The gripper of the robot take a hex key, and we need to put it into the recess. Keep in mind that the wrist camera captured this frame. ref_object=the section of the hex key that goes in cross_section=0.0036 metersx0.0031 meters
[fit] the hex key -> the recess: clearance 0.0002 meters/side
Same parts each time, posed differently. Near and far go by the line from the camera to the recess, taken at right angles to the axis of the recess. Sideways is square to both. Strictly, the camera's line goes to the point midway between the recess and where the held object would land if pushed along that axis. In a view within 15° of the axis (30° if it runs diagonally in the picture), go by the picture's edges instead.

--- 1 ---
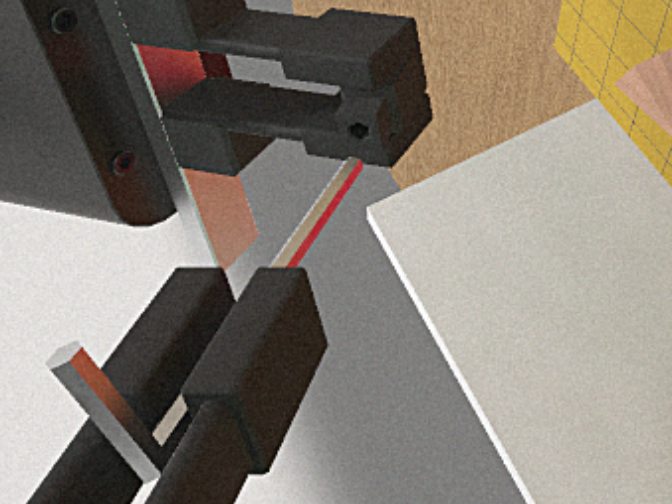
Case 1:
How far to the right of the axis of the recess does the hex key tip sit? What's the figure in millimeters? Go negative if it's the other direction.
+2.1
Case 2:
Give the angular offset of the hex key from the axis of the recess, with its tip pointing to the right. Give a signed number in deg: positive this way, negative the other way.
+4.2

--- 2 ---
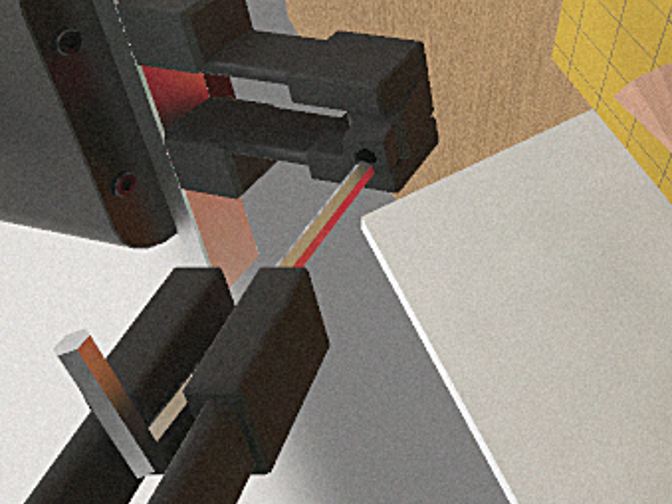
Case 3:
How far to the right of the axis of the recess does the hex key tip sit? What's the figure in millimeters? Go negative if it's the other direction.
+0.8
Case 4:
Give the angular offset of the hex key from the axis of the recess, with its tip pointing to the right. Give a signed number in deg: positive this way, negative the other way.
+7.3

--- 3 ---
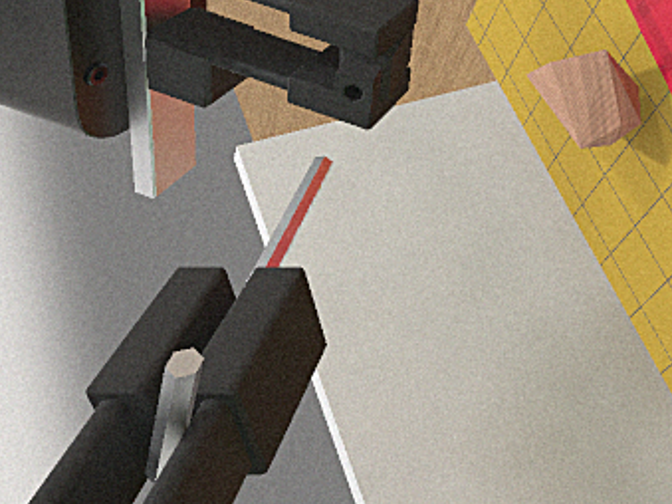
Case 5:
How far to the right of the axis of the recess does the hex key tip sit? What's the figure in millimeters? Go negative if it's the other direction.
+2.0
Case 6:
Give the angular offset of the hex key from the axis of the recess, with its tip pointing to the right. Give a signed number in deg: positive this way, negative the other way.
-2.3

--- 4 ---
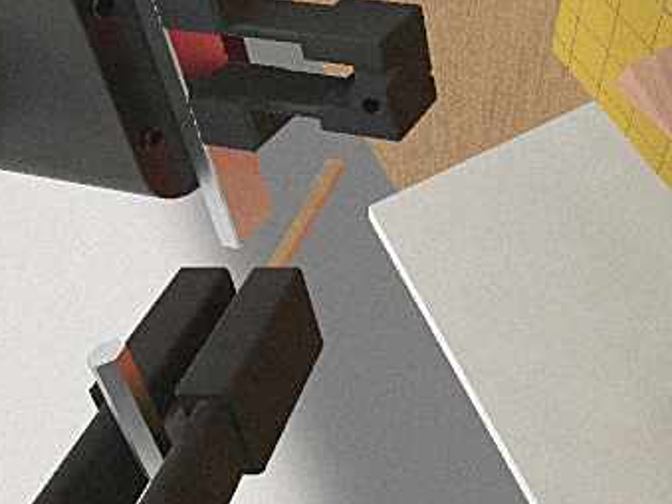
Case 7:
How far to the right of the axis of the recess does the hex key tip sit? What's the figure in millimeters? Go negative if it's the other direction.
0.0
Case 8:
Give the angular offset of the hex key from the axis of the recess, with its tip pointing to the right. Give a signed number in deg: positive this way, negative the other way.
0.0

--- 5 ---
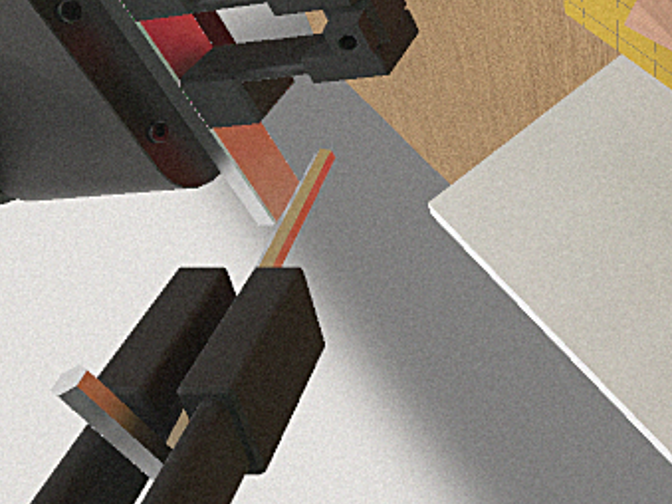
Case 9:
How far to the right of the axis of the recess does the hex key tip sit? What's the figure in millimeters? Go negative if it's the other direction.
+5.1
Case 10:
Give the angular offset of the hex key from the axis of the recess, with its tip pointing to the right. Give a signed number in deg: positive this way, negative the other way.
+2.1

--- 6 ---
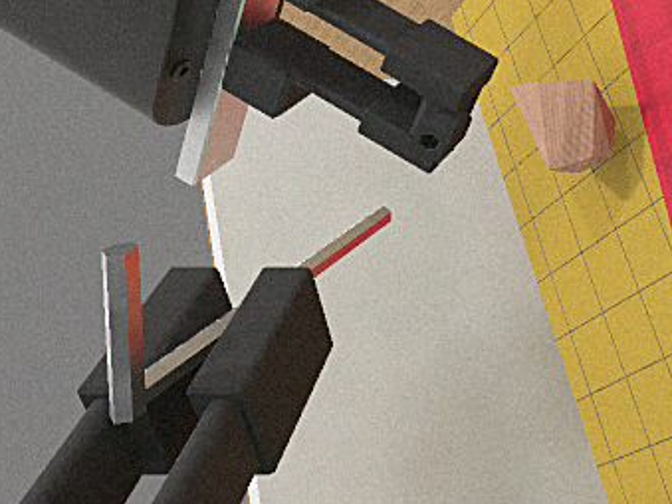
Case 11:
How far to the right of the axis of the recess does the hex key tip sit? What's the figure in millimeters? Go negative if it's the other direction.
-1.1
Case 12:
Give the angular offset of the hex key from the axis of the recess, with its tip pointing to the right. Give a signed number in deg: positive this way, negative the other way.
+17.5

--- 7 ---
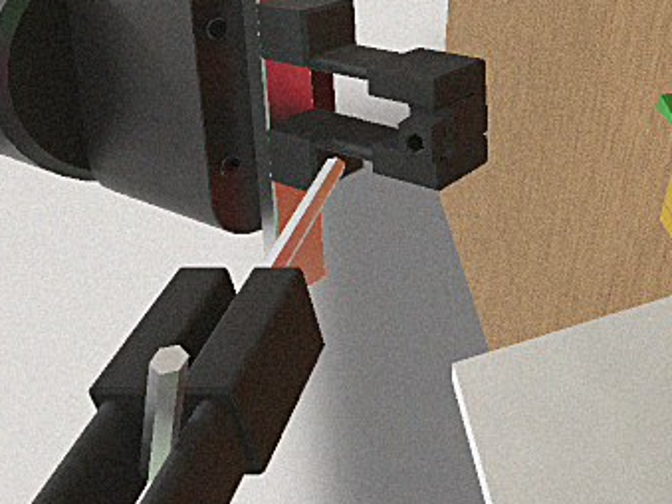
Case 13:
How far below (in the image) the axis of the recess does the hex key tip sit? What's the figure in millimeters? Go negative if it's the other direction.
-5.4
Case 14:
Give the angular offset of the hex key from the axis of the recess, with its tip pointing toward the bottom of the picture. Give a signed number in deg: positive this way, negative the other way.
-19.2

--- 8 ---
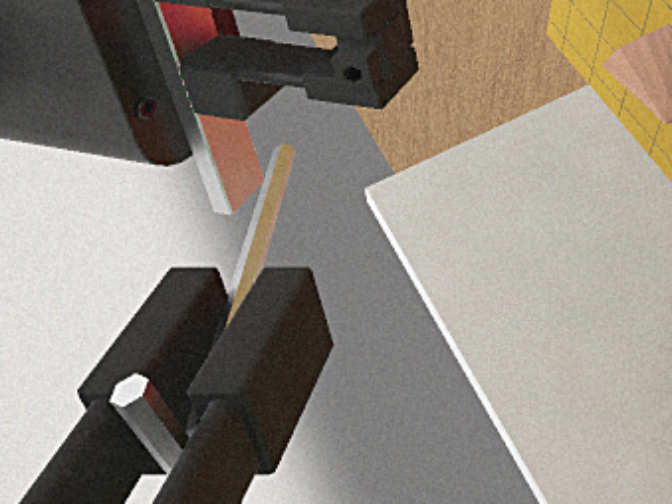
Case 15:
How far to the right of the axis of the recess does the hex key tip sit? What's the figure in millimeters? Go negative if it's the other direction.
-2.6
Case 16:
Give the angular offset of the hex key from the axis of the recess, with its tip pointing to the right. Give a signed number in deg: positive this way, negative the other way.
-13.4
